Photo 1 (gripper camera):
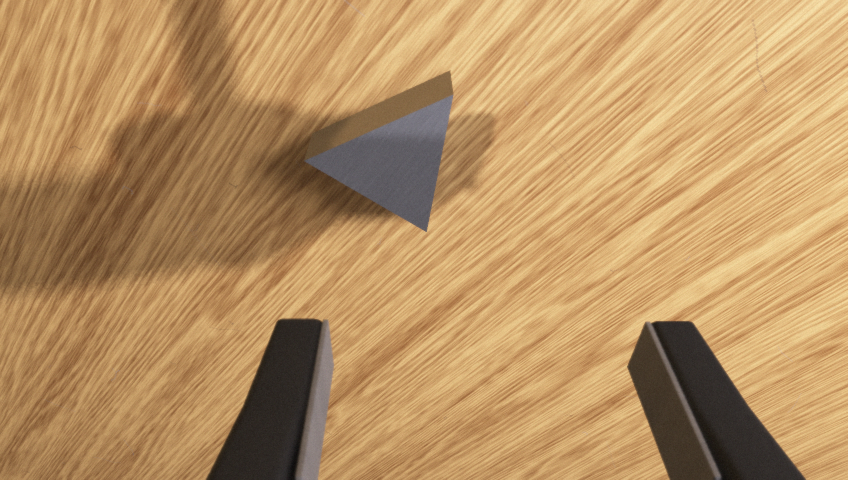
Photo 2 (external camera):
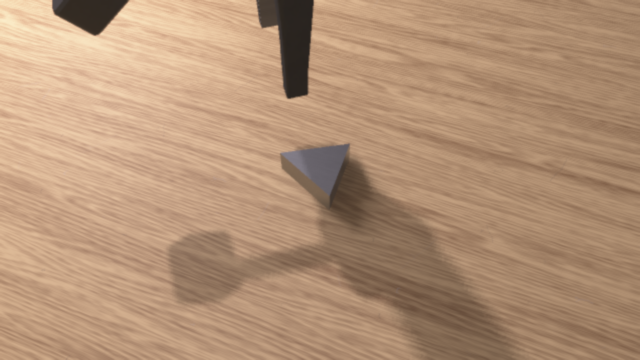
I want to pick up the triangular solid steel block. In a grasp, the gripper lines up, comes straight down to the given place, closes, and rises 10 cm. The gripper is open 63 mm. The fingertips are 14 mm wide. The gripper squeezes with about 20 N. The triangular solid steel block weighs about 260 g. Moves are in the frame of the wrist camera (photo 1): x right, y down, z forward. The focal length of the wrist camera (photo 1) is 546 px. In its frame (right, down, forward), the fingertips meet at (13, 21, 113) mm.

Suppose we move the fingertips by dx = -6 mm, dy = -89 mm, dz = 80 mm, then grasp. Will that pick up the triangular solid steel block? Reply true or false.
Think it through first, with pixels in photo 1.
Open fingertips: (353, 45) and (531, 49)
Their height above the table: 6 mm
Way in: clear.
Between the pads: nothing. They close 3 mm to the side of it.
Answer: false

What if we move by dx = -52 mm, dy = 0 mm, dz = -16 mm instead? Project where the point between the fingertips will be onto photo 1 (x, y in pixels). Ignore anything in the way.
(204, 360)

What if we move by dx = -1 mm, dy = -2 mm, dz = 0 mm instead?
(478, 333)
